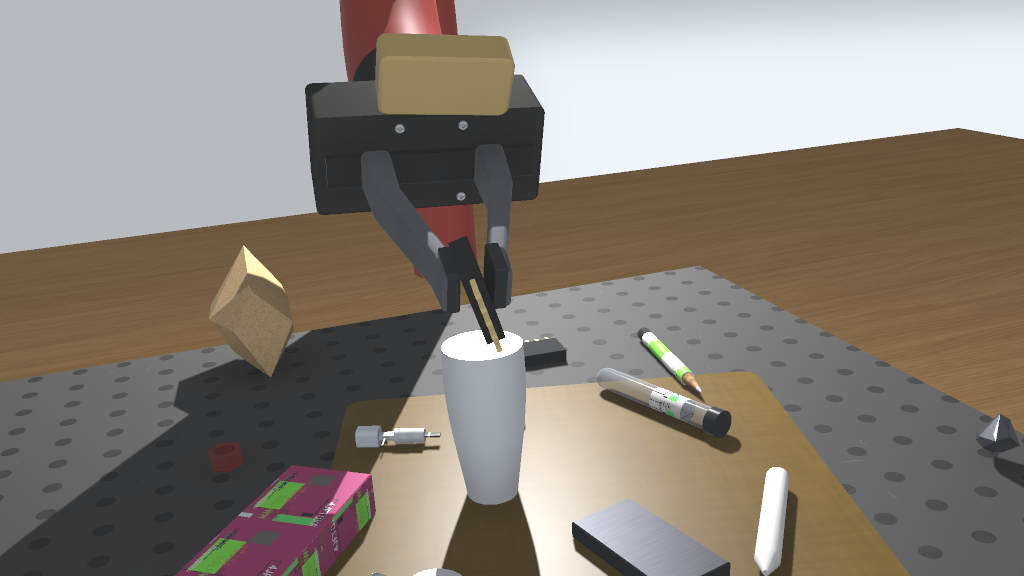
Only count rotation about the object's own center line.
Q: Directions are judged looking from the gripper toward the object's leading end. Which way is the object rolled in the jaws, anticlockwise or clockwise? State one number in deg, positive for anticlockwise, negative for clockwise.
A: -20
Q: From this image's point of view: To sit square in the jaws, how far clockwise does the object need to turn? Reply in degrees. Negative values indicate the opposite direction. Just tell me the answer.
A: 20
